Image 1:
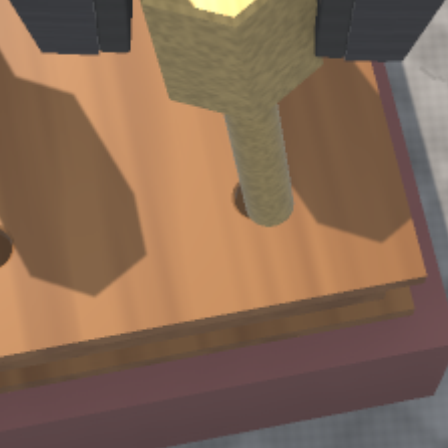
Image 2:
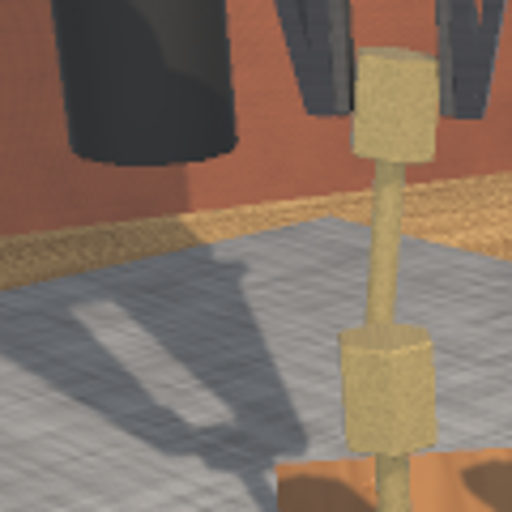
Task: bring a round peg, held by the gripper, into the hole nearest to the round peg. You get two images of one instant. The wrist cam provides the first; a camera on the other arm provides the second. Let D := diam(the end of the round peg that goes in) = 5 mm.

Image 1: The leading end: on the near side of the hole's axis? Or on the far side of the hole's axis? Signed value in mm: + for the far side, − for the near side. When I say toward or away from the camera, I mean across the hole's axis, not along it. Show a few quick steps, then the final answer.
Image 1: leading end at (270, 206), hole at (257, 197)
Image 2: leading end at (377, 345), hole at (379, 486)
Let g be the gap along the axis, d the offset away from image 1's camera, and s the offset to the right in image 1
s ≈ 1.5 mm
In image 1 it looks -0.8 mm out along the axis: 0.41 g + 0.91 d - 0.01 s = -0.8
In image 2 it looks 24.9 mm out along the axis: 0.92 g - 0.39 d + 0.09 s = 24.9
Solving: g = 22.3 mm, d = -10.9 mm
Answer: -10.9

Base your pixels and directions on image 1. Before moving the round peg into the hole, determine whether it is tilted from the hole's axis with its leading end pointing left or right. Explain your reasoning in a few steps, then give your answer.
Leading end at (270, 206)
30 mm back along its center line: (242, 66)
If it were straight, that would be at (284, 66)
The difference has a component of 42.0 px left
At about 11.54 px/mm, that's 42.0 / 11.54 = 3.6 mm
Its tail end leans asin(3.6 / 30) = 7° that way, so its leading end points right
Answer: Right

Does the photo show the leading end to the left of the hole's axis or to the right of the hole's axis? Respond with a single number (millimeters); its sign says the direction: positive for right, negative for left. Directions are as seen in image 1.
1.5
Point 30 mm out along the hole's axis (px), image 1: (267, 77)
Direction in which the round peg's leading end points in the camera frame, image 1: [0.12, 0.31, 0.94]
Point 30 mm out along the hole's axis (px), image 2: (370, 322)
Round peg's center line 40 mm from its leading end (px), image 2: (394, 116)
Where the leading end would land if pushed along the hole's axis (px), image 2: (384, 462)
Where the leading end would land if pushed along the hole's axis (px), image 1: (262, 282)

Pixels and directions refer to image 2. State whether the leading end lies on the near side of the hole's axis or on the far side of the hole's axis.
Far side

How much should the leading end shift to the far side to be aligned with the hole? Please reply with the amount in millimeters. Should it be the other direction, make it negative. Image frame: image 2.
-10.9
